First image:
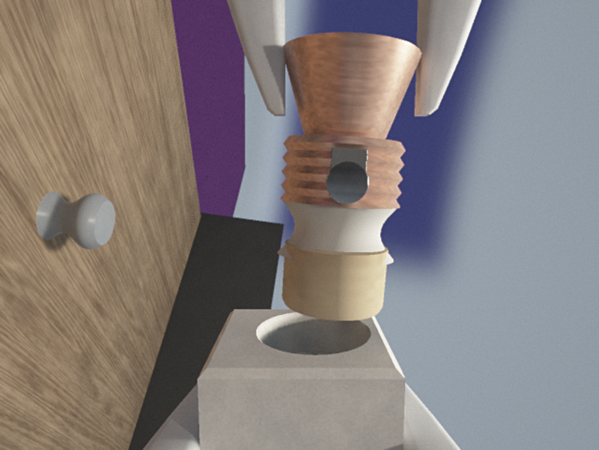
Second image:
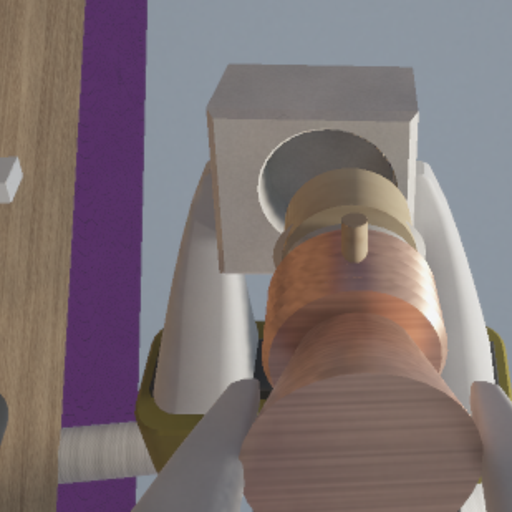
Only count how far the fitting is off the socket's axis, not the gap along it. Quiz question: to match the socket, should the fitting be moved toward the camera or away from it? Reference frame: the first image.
Away from it
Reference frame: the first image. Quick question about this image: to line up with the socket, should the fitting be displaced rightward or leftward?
It should be displaced leftward.
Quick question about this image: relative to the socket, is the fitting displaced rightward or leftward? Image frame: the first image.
It's displaced rightward.
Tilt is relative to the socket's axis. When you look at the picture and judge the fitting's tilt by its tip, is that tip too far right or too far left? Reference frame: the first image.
The tip is too far left.
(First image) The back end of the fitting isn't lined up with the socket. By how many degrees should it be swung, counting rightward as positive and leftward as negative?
-4°
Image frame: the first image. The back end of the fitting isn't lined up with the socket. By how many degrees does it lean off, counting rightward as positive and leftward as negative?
+4°
